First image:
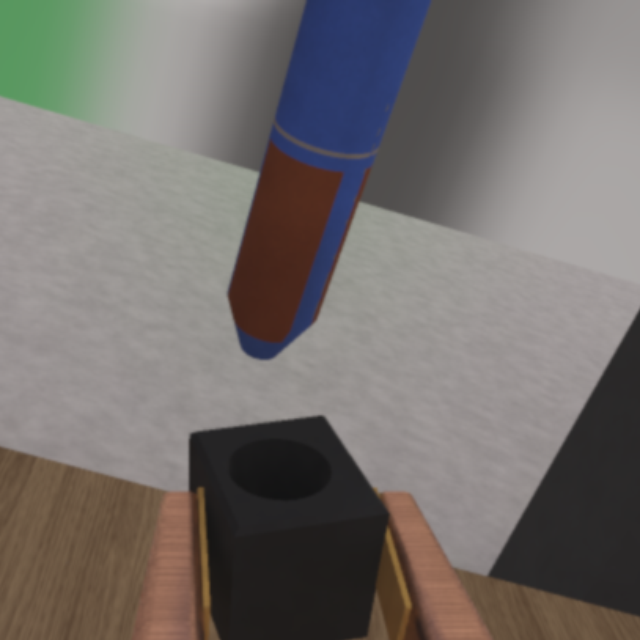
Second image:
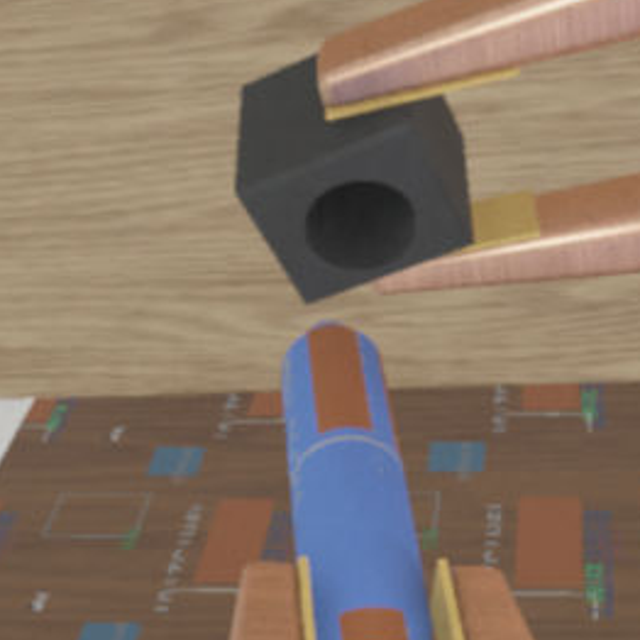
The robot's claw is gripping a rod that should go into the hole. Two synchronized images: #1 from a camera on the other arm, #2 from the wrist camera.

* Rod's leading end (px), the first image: [258, 348]
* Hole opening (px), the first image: [279, 468]
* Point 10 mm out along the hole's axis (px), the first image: [283, 422]
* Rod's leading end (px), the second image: [327, 338]
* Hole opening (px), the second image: [360, 226]
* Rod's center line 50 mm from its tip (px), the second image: [353, 530]
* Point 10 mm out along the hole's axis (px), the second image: [361, 265]
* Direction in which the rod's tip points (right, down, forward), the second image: [0.02, -0.61, 0.79]
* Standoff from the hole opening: 0.0214 m
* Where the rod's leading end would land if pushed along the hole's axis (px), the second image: [327, 253]
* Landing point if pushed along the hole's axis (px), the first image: [252, 447]
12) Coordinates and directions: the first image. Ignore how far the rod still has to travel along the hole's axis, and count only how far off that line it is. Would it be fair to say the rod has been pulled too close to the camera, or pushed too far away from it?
pushed
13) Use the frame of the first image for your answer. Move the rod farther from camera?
No
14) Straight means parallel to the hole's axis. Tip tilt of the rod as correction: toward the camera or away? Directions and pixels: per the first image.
As correction, the tip should be tilted 5° toward the camera.
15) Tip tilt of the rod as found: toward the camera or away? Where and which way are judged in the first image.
As found, the tip is tilted 5° away from the camera.
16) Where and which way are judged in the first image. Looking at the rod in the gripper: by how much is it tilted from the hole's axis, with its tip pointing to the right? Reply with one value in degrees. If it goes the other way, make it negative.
-12
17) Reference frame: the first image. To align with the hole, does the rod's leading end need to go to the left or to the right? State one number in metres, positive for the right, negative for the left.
0.0053
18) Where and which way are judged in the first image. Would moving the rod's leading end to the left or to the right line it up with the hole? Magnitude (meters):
Right, 0.0053 m
